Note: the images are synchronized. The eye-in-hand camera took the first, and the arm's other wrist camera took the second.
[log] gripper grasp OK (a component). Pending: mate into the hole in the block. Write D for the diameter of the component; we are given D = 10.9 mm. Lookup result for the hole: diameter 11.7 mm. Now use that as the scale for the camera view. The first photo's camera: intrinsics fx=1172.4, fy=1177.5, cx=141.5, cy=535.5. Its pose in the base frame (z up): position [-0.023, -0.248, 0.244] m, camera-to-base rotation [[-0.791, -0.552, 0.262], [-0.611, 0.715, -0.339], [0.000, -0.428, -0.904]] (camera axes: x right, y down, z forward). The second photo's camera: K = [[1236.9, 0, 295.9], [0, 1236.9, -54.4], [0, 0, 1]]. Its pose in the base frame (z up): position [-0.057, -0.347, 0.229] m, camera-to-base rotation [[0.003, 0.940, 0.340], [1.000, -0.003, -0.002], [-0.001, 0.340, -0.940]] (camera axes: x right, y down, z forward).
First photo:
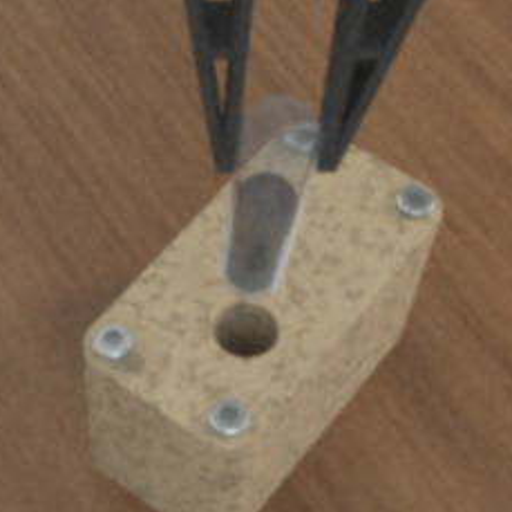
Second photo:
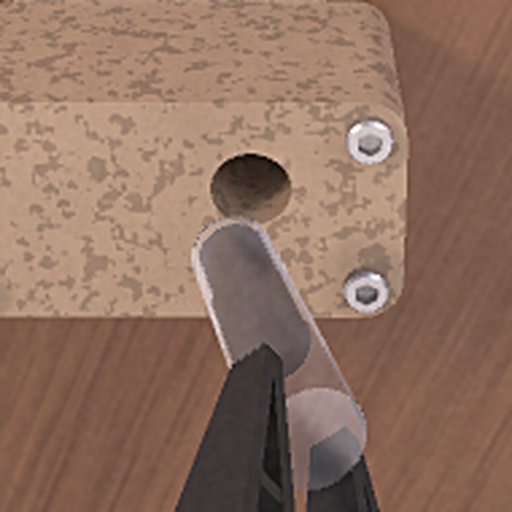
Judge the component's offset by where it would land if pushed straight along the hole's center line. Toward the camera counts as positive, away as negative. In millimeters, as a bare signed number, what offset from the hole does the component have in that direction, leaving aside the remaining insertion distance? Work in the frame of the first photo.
-3

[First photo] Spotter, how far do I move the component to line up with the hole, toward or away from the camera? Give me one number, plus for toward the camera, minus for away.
+3 mm

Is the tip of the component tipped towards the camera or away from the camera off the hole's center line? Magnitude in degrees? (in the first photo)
16 deg away

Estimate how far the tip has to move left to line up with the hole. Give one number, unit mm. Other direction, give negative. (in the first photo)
-1

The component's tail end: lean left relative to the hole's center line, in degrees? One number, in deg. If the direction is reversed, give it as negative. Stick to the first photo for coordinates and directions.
-2

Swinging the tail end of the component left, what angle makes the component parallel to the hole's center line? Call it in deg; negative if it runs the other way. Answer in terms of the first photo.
2

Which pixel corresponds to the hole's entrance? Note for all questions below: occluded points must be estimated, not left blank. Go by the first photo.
(246, 329)

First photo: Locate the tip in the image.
(251, 270)

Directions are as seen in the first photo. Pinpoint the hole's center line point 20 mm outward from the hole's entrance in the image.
(256, 256)

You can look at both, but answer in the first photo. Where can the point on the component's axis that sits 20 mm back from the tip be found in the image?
(262, 219)

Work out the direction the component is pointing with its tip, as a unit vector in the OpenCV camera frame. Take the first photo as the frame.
[0.01, 0.15, 0.99]

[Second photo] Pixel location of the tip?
(231, 251)

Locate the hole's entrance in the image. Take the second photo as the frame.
(251, 189)

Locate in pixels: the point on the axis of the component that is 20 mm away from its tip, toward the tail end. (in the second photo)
(261, 319)

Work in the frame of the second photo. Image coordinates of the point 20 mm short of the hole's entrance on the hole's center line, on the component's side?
(245, 271)

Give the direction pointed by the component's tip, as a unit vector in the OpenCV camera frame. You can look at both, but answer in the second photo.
[-0.23, -0.17, 0.96]

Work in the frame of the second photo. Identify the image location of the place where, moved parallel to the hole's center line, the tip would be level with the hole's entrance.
(235, 200)

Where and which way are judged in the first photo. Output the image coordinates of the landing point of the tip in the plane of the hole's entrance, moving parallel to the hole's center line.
(245, 316)
